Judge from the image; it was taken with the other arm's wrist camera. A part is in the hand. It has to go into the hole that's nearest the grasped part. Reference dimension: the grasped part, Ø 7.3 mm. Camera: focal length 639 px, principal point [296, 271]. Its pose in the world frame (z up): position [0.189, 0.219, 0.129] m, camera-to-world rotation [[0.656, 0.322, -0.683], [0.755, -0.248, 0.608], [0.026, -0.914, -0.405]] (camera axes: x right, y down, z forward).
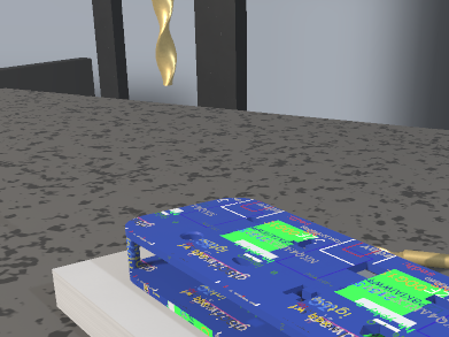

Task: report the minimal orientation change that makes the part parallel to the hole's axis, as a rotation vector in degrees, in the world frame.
[0, 1, 0]
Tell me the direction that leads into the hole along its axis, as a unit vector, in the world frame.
[0.00, 0.00, -1.00]
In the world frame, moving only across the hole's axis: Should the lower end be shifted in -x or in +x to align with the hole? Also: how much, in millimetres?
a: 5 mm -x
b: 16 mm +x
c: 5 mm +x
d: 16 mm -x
c
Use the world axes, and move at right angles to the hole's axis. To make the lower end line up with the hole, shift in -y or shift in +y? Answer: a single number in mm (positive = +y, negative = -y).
4
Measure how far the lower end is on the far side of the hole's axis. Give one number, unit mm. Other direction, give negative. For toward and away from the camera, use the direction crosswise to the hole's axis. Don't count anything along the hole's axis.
2
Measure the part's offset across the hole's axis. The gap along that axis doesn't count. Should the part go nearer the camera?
Yes
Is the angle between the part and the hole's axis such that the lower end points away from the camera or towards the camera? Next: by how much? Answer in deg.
1° towards
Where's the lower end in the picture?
[167, 84]
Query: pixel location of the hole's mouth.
[191, 235]
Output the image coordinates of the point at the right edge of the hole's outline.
[202, 235]
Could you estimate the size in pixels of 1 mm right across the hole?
2.6
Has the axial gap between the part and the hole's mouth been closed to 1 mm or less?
No
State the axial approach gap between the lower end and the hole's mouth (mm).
57
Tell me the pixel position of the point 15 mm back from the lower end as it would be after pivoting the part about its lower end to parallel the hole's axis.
[165, 39]
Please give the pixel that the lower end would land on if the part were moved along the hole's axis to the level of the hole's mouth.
[176, 234]
